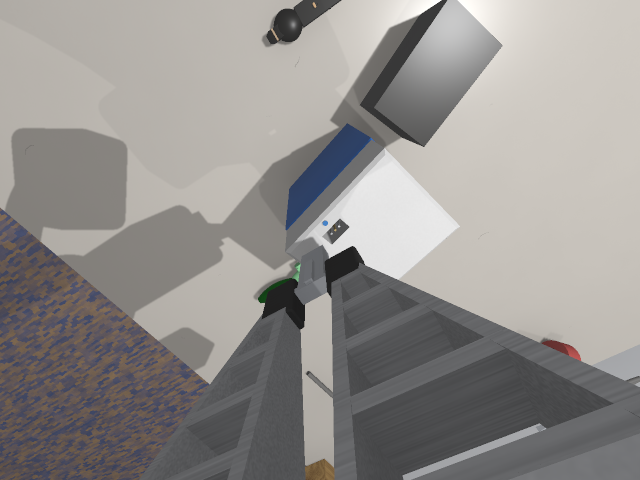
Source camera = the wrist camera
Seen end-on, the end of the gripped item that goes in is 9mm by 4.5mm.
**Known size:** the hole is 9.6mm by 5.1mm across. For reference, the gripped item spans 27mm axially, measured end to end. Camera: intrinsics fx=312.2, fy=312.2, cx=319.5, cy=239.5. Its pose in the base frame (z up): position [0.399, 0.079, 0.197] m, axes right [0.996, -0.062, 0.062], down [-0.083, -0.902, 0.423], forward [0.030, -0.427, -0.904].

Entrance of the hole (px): (335, 231)
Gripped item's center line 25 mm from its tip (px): (314, 287)
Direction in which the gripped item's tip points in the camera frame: [0.00, -0.34, 0.94]
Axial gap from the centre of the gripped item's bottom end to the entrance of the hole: 2.6 mm
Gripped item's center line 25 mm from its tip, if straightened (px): (319, 294)
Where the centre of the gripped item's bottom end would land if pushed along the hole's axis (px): (314, 251)
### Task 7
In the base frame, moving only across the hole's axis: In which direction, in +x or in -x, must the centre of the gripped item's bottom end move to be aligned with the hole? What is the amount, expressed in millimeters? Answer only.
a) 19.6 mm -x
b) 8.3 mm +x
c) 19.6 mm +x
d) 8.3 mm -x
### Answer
b
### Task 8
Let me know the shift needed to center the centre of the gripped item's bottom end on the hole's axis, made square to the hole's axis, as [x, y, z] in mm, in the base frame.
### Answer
[8.3, 7.6, 0.0]
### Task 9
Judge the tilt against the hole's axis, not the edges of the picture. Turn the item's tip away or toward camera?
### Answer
toward
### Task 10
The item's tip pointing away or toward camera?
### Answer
away
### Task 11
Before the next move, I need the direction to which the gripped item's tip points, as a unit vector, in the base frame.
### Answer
[0.05, -0.10, -0.99]
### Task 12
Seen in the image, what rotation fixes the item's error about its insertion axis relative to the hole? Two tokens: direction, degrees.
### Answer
anticlockwise 17
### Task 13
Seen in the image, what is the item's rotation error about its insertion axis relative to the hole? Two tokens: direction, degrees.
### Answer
clockwise 17
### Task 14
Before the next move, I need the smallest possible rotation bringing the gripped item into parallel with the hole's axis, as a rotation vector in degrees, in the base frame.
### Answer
[6, 3, 0]
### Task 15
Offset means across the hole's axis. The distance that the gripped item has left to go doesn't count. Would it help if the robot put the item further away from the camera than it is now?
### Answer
No
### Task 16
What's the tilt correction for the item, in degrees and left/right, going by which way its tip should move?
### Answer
2° left
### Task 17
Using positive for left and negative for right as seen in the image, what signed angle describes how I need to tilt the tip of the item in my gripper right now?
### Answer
2°
